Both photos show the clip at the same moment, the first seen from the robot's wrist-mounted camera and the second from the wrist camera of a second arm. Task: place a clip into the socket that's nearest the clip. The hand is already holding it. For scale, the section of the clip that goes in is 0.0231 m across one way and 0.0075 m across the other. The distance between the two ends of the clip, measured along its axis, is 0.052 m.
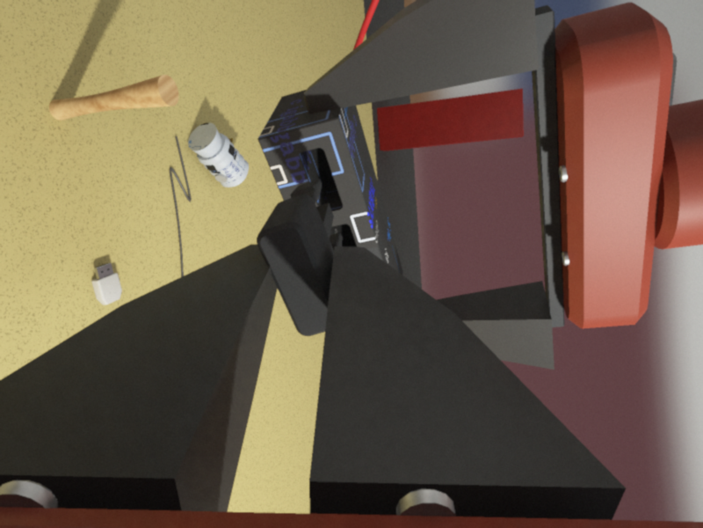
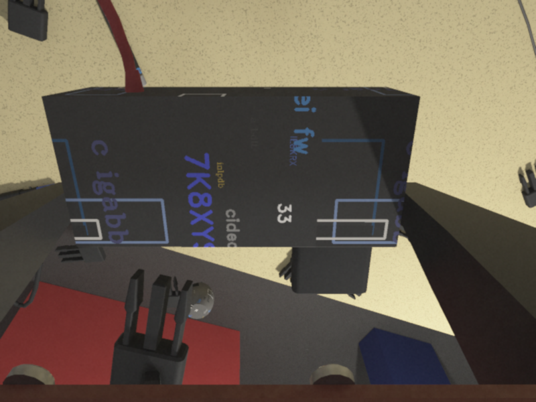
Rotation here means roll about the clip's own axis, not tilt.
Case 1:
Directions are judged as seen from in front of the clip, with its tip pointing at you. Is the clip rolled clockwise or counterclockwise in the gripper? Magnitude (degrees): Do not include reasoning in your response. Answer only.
21 degrees clockwise

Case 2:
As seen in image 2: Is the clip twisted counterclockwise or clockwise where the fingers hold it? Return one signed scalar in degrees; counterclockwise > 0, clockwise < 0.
-21

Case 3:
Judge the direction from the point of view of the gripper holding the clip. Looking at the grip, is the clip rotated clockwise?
no
